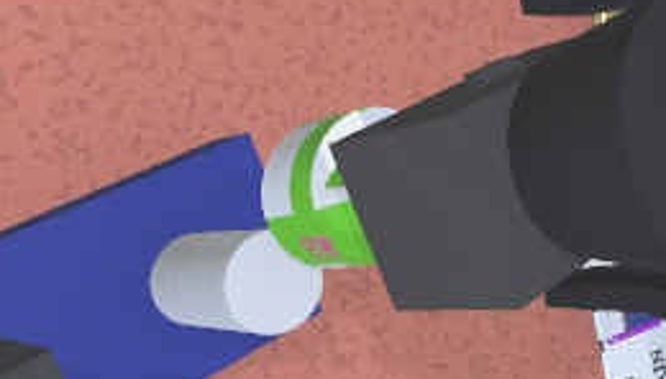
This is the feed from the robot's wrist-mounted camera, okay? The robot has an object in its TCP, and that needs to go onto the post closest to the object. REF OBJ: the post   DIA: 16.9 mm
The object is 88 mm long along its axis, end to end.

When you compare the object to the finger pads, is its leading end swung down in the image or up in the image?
down
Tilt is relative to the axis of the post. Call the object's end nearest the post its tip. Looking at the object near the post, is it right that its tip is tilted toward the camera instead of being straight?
Yes
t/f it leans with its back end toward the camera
false
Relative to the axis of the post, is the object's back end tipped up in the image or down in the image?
up
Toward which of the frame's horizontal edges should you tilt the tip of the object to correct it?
Toward the top edge
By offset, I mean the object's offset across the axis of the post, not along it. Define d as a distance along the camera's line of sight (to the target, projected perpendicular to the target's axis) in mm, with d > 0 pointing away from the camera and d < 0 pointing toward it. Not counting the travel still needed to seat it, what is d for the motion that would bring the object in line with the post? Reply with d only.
-7.8
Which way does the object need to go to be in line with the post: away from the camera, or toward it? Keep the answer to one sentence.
It needs to go toward the camera.
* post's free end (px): (275,281)
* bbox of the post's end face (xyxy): [224, 228, 323, 334]
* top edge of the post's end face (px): (276,228)
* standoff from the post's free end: 3.4 mm
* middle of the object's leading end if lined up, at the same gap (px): (284,281)
